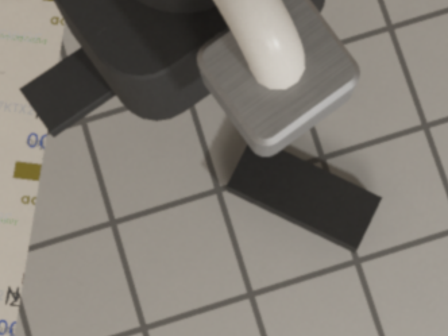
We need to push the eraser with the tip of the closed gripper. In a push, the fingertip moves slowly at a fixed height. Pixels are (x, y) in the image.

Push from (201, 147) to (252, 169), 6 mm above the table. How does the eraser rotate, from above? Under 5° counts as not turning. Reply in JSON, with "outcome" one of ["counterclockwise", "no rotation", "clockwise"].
{"outcome": "no rotation"}
